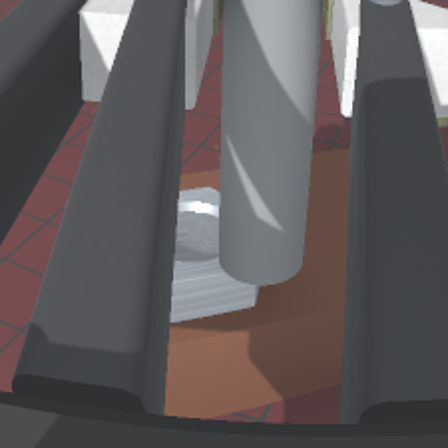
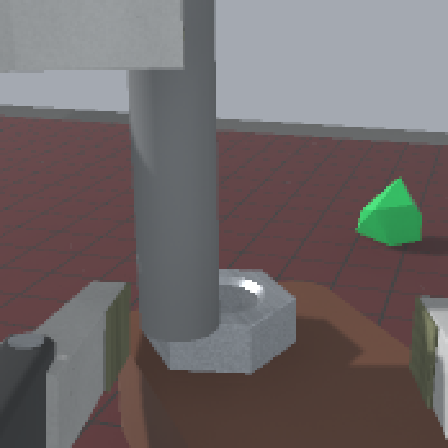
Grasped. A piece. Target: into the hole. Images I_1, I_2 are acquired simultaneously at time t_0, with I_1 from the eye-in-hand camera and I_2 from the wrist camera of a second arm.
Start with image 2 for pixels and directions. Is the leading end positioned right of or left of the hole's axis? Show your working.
Leading end at [180, 323], hole at [219, 294]
Gap along the axis ≈ 0.2 mm
Pushed straight in, it lands at [180, 324]
Its miss has a component of 39.7 px left
Scale that way ≈ 4.05 px/mm
Offset = 39.7 / 4.05 = 9.8 mm
Final answer: left
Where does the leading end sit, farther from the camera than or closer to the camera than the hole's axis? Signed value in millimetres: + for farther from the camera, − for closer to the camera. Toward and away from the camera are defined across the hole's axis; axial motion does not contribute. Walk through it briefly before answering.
Image 2: leading end at [180, 323], hole at [219, 294]
Image 1: leading end at [260, 258], hole at [190, 230]
Let g be the gap along the axis, d the offset away from image 2's camera, and s the offset to the right in image 2
s ≈ -9.8 mm
In image 2 it looks -6.6 mm out along the axis: 0.91 g + 0.41 d + 0.01 s = -6.6
In image 1 it looks 15.5 mm across the axis (right is positive): -1.0 d + 0.07 s = 15.5
Solving: g = 0.1 mm, d = -16.2 mm
Final answer: -16.2
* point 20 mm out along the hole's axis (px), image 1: [190, 161]
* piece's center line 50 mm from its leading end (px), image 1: [270, 63]
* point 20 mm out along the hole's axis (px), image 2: [218, 220]
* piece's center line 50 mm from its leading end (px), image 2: [173, 113]
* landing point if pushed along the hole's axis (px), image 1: [260, 258]
